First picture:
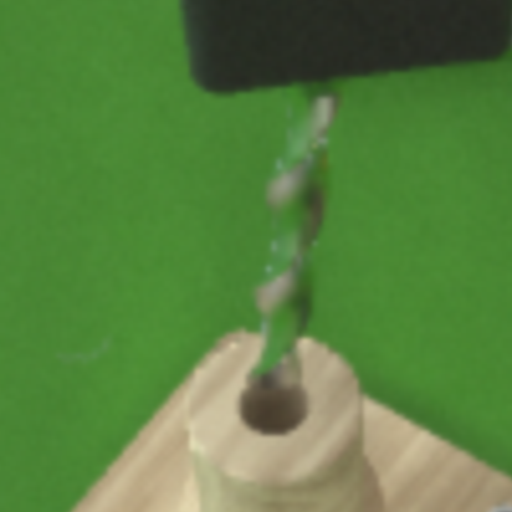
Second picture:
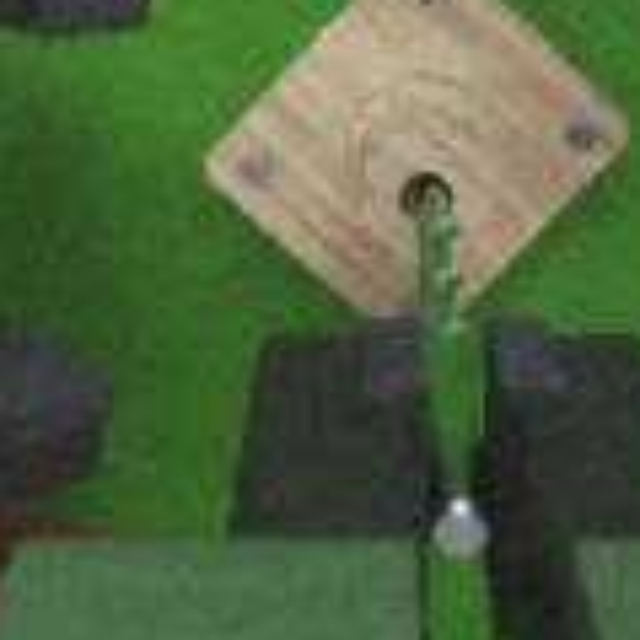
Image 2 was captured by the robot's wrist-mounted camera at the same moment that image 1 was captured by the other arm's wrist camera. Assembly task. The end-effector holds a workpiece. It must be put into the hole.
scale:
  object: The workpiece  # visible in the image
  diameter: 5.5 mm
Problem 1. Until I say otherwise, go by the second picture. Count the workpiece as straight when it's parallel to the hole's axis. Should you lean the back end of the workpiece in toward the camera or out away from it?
toward

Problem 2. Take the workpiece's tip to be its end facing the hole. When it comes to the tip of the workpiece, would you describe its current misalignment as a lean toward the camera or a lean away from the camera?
Toward

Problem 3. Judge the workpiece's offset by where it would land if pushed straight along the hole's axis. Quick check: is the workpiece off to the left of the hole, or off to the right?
It's off to the right.
